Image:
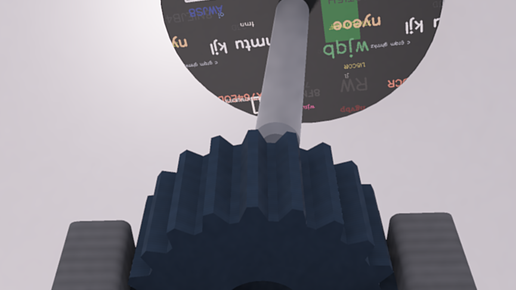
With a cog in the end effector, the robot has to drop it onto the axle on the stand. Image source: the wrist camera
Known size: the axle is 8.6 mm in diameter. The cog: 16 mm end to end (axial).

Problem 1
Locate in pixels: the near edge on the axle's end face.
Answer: (277, 133)
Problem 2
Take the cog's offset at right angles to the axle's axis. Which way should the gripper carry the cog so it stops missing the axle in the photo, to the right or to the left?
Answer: It should carry it to the right.
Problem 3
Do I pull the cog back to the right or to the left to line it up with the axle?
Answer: right
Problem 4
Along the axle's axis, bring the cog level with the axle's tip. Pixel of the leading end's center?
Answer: (272, 143)
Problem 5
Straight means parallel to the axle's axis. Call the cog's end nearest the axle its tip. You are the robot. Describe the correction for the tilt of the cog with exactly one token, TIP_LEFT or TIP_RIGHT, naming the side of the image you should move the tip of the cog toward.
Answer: TIP_RIGHT
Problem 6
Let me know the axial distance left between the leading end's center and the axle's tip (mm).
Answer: 21.7 mm
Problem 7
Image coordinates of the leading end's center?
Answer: (261, 225)
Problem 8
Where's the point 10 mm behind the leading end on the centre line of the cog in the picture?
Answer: (261, 274)
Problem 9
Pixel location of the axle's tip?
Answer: (276, 146)
